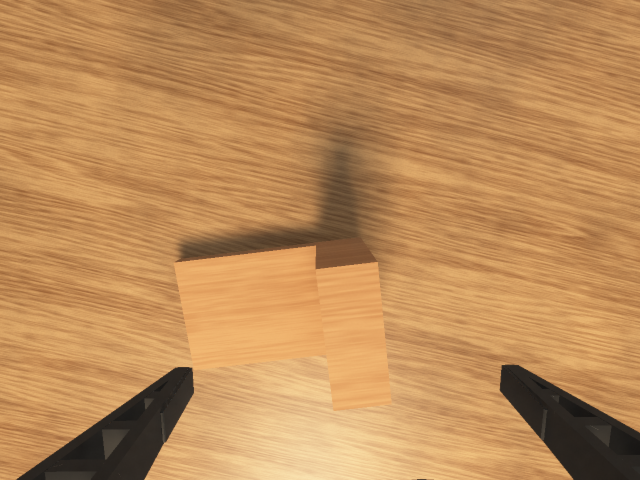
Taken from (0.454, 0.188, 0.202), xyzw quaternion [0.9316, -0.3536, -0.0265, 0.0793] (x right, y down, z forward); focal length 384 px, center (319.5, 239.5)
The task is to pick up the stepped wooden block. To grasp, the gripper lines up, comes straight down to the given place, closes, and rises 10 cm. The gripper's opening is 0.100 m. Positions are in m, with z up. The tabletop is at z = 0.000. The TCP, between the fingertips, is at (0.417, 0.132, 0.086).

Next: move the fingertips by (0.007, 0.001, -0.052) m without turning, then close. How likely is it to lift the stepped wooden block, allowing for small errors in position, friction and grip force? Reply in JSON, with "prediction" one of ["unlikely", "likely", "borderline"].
{"prediction": "likely"}

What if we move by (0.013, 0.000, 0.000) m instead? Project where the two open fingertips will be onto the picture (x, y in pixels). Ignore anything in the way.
(221, 355) and (531, 353)

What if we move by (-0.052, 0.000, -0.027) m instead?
(124, 423) and (368, 421)
